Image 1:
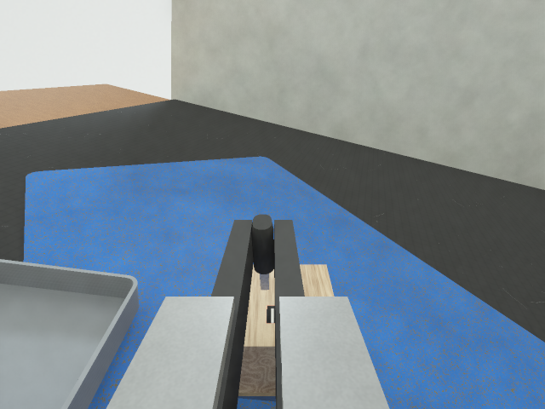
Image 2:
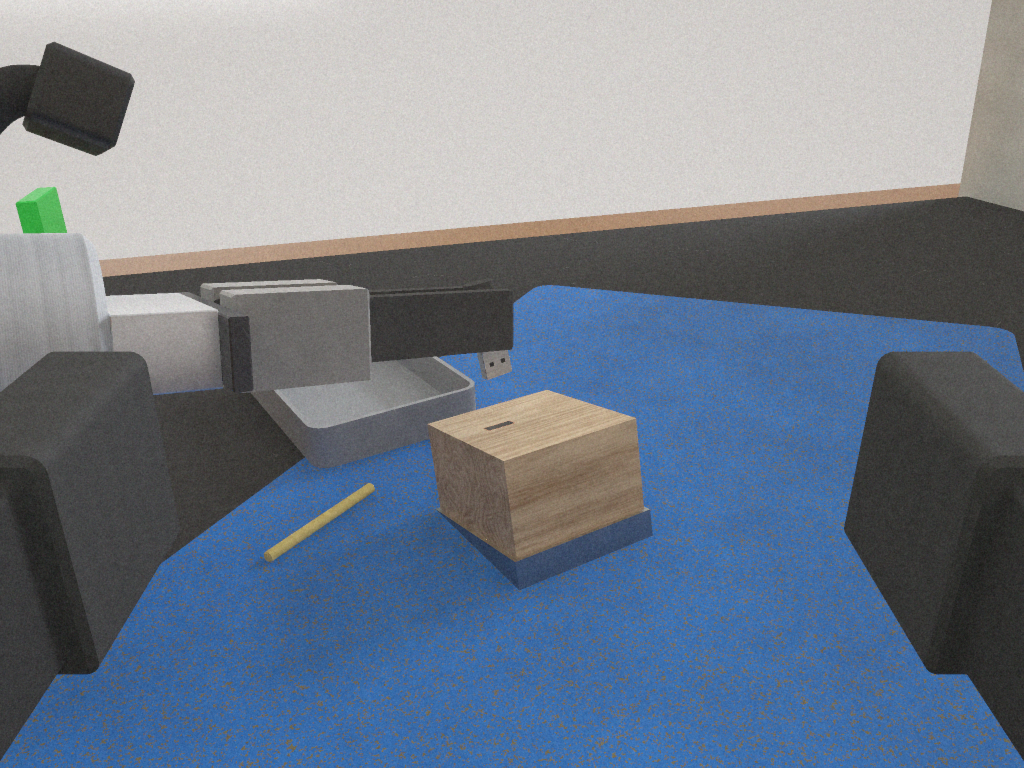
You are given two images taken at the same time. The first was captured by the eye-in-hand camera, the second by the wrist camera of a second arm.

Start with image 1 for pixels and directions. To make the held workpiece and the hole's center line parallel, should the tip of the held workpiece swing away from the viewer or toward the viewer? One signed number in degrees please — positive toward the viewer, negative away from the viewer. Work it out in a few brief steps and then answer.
Tip at (265, 281)
30 mm back along its center line: (262, 236)
If it were straight, that would be at (264, 233)
The difference has a component of 2.8 px toward the viewer
At about 1.19 px/mm, that's 2.8 / 1.19 = 2.4 mm
Its tail end leans asin(2.4 / 30) = 5° that way, so its tip points away from the viewer
So: 5
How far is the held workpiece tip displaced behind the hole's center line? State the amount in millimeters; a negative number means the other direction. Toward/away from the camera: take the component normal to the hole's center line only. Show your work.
Image 1: tip at (265, 281), hole at (270, 314)
Image 2: tip at (497, 374), hole at (499, 425)
Let g be the gap along the axis, d the offset away from image 1's camera, and s the offset to the right in image 1
s ≈ -2.9 mm
In image 1 it looks 16.2 mm out along the axis: 0.66 g + 0.75 d + 0.01 s = 16.2
In image 2 it looks 20.5 mm out along the axis: 0.95 g + 0.15 d - 0.27 s = 20.5
Solving: g = 20.1 mm, d = 3.9 mm
So: 3.9
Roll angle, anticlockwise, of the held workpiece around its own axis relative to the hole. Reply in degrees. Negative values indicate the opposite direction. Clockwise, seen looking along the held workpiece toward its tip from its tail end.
0
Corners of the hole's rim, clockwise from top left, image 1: (266, 305), (275, 305), (275, 323), (266, 323)
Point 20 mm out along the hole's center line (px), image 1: (270, 286)
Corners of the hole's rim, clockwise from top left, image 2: (483, 428), (509, 420), (515, 423), (489, 430)
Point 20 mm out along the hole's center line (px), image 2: (493, 378)
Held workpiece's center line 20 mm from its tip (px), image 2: (487, 327)
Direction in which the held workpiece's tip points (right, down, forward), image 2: [0.20, 0.94, 0.28]
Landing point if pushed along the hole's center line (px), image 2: (503, 421)
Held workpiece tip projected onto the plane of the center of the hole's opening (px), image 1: (265, 308)
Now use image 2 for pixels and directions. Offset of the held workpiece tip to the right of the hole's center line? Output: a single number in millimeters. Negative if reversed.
2.0
